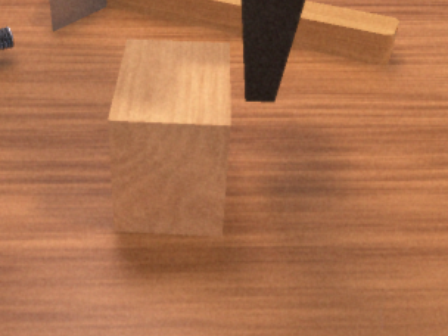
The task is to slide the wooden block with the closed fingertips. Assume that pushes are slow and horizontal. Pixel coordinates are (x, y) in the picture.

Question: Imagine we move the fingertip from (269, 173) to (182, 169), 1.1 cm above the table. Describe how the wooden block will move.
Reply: It slides along with almost no turn.
